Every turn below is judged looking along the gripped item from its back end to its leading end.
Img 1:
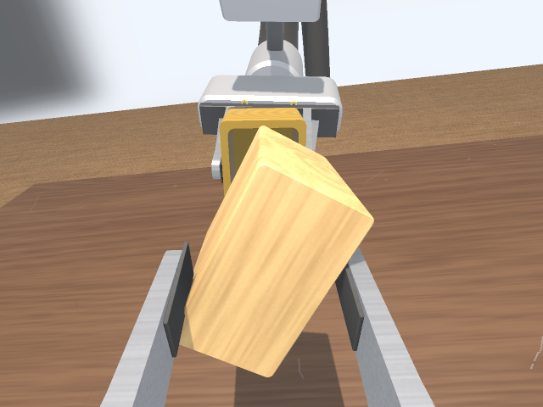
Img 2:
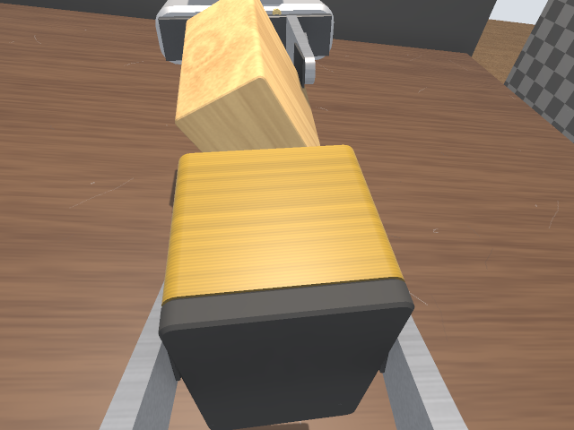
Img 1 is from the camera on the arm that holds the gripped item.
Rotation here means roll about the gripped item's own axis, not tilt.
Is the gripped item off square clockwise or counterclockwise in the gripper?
clockwise
